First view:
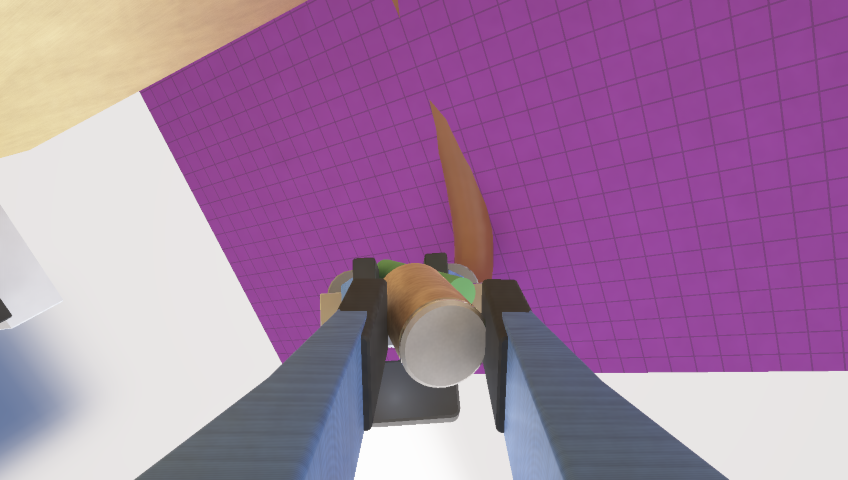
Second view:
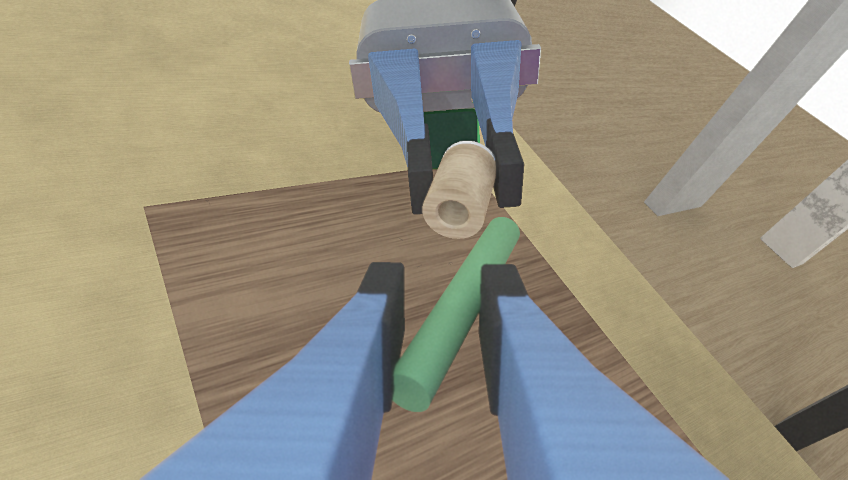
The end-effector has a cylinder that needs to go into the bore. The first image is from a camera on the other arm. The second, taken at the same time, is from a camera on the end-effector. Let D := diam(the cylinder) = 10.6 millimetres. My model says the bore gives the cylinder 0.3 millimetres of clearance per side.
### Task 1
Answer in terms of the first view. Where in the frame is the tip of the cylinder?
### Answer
[461, 293]
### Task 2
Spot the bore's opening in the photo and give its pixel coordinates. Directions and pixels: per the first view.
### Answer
[412, 299]
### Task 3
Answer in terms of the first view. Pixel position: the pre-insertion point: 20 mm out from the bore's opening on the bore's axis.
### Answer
[397, 279]
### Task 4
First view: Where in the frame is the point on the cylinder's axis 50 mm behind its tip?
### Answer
[403, 276]
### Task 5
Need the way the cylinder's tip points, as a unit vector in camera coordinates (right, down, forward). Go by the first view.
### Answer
[0.41, 0.05, -0.91]
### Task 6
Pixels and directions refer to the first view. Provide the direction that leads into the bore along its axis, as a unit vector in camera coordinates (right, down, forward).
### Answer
[0.27, 0.23, -0.94]
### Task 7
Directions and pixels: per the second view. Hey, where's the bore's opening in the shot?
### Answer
[452, 214]
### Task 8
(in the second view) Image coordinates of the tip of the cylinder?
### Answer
[503, 231]
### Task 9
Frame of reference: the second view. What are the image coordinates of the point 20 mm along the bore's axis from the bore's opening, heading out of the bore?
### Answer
[439, 252]
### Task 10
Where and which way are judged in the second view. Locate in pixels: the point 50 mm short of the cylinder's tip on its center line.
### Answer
[446, 328]
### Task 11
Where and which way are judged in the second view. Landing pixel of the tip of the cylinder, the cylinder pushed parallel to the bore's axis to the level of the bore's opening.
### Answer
[507, 212]
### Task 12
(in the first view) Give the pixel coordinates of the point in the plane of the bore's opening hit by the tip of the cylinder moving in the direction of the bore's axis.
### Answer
[472, 304]
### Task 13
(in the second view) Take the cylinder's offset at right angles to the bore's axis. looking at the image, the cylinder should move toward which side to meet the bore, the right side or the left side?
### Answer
the left side
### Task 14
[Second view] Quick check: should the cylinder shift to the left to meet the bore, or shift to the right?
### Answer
It should shift to the left.
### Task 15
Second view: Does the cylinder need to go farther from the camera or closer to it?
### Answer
Farther from the camera, by 7.5 mm.
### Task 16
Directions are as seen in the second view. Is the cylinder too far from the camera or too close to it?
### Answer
Too close to the camera, by 7.5 mm.
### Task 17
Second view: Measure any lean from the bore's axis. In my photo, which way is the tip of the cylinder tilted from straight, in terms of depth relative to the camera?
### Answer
Away from the camera
